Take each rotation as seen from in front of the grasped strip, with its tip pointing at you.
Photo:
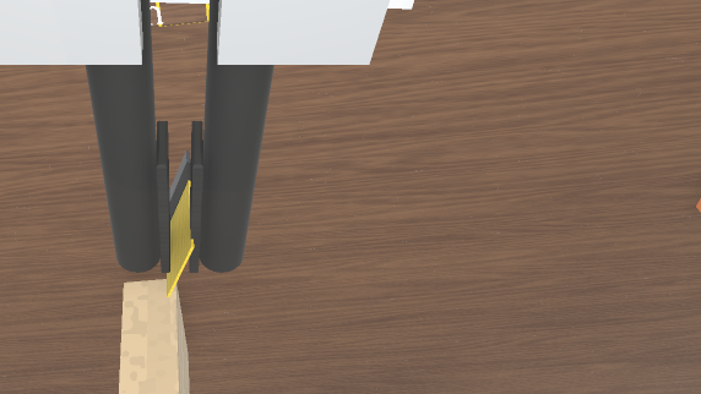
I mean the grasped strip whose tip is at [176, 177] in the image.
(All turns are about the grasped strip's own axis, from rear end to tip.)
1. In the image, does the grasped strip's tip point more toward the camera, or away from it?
away
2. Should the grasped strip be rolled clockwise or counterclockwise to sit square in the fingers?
clockwise
